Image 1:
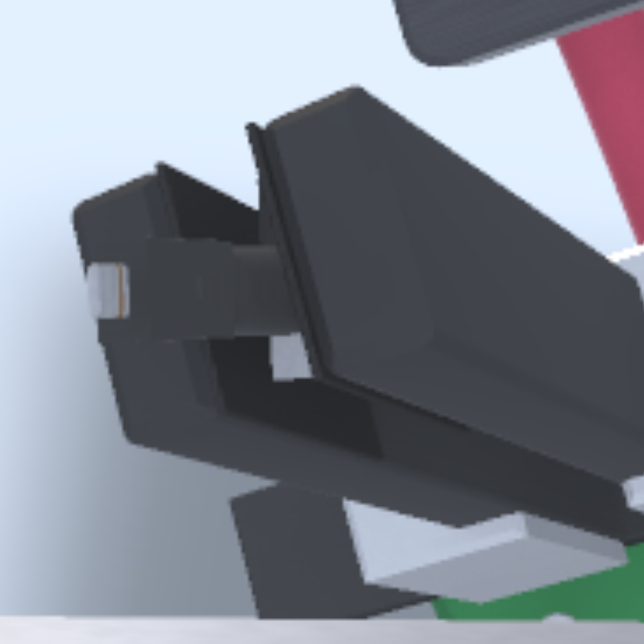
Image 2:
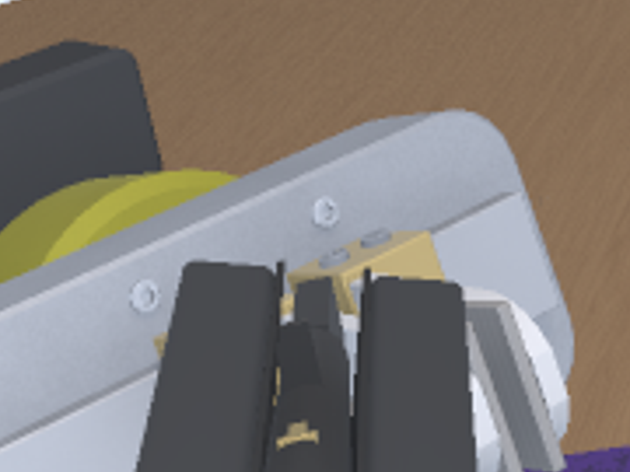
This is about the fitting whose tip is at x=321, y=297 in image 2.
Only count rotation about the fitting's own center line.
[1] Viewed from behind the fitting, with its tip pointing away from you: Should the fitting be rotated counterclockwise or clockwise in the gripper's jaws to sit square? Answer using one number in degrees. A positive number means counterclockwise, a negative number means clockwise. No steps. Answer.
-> -17
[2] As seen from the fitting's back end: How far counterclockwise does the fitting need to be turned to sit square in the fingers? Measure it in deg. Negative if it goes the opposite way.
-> -17
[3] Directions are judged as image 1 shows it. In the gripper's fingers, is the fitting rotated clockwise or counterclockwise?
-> clockwise
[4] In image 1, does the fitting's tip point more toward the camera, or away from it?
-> toward
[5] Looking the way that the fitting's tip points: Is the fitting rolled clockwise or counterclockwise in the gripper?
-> counterclockwise
